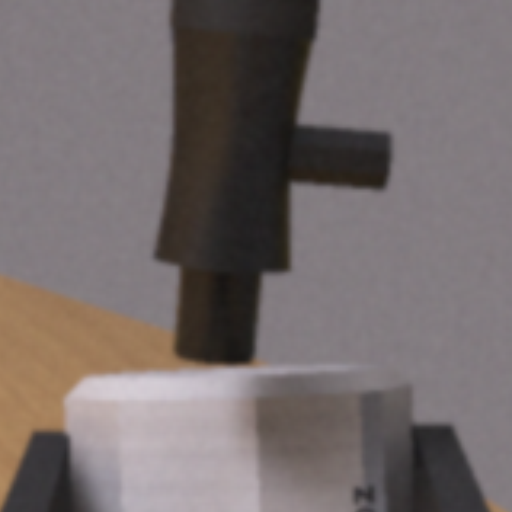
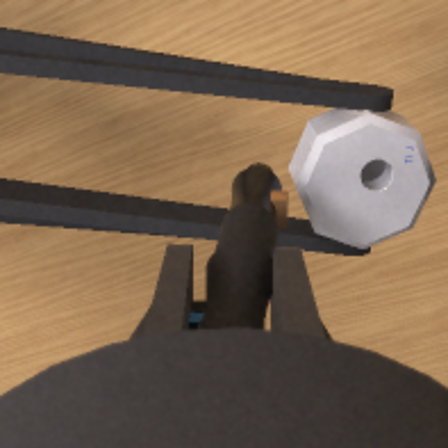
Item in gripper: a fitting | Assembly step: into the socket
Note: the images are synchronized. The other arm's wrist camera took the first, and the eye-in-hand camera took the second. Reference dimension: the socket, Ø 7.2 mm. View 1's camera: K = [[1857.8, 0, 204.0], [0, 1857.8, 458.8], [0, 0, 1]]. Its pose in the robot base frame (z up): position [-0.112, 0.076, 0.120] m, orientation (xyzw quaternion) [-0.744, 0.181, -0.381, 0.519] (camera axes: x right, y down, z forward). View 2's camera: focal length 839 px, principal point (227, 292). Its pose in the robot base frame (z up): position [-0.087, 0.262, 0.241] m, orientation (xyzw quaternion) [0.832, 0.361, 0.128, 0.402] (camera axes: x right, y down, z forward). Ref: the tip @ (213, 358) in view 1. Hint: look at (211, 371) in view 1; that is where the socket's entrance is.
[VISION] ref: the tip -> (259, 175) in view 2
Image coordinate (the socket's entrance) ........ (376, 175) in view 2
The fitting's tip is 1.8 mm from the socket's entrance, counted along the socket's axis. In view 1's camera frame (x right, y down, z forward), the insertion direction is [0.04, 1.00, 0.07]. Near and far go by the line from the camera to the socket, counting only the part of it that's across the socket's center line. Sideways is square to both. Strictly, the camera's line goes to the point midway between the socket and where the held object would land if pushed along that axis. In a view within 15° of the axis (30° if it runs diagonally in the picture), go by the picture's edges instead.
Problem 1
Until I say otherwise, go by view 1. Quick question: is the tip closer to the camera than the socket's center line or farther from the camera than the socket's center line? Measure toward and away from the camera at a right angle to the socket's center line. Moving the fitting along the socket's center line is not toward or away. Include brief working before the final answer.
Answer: View 1: tip at (213, 358), socket at (211, 371)
View 2: tip at (259, 175), socket at (376, 175)
Let g be the gap along the axis, d the offset away from view 1's camera, and s the offset to the right in view 1
s ≈ 0.2 mm
In view 1 it looks 1.1 mm out along the axis: 1.0 g + 0.03 d = 1.1
In view 2 it looks -20.8 mm across the axis (right is positive): 0.78 d - 0.62 s = -20.8
Solving: g = 1.9 mm, d = -26.5 mm
Answer: closer
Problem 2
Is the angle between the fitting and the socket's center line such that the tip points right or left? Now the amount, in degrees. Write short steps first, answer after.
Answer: Tip at (213, 358)
20 mm back along its center line: (236, 100)
If it were straight, that would be at (204, 101)
The difference has a component of 32.1 px right
At about 12.97 px/mm, that's 32.1 / 12.97 = 2.5 mm
Its back end leans asin(2.5 / 20) = 7° that way, so its tip points left
Answer: 7° left
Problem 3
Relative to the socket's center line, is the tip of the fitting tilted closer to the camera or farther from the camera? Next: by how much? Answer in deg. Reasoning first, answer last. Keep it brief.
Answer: If it were straight, the fitting would be seen about 89° from end-on
It's seen about 80° from end-on
Its back end leans 89 - 80 = 9° closer to the camera, so its tip points farther from the camera
Answer: 9° farther
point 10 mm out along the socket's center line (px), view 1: (207, 263)
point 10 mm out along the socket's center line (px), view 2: (386, 190)
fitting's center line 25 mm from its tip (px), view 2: (249, 229)
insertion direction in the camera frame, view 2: [-0.05, -0.43, 0.90]
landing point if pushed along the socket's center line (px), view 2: (258, 173)
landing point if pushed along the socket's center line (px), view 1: (214, 380)
